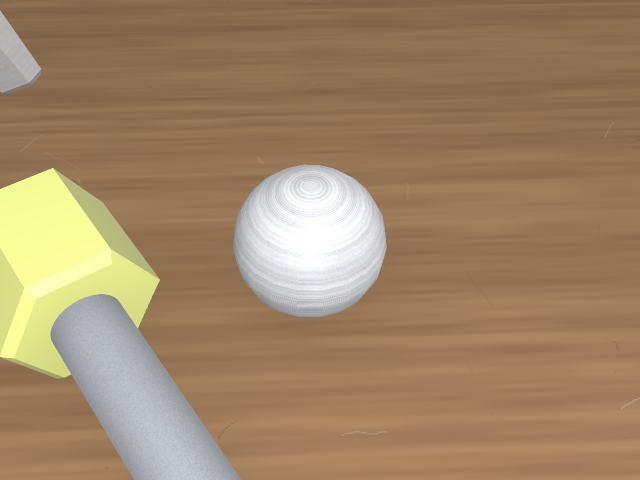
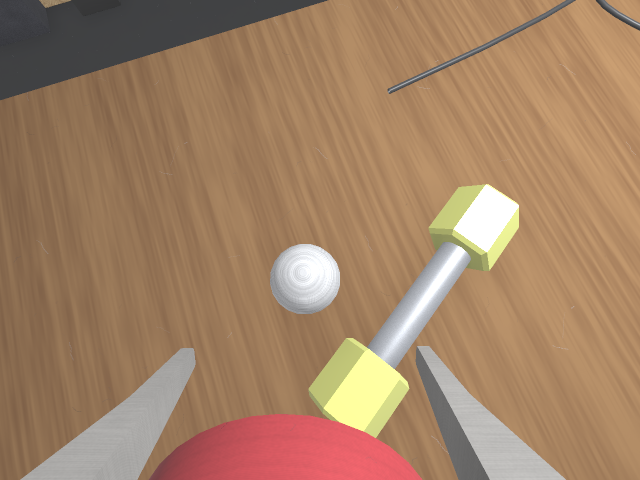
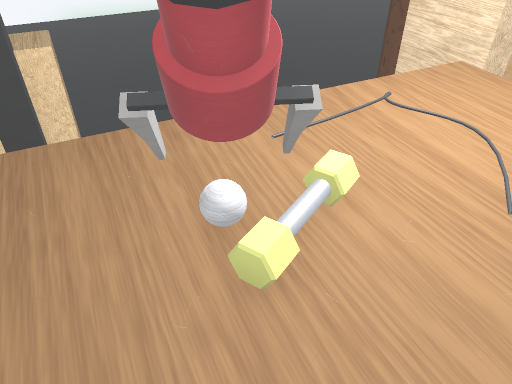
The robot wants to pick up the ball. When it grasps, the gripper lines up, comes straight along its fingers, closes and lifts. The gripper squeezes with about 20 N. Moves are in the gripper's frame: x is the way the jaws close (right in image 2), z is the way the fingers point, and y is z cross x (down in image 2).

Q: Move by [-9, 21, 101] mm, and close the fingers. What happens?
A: It slips out as the fingers close.

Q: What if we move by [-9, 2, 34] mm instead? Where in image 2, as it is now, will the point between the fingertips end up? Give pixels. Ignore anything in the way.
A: [292, 323]

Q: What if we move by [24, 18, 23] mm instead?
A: [354, 360]

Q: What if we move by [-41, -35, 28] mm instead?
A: [224, 264]

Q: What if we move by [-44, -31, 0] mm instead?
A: [202, 293]

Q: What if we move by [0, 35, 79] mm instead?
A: [312, 335]

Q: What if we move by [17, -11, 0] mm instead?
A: [341, 332]

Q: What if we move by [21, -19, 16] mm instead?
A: [348, 302]

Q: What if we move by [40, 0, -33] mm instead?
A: [410, 405]
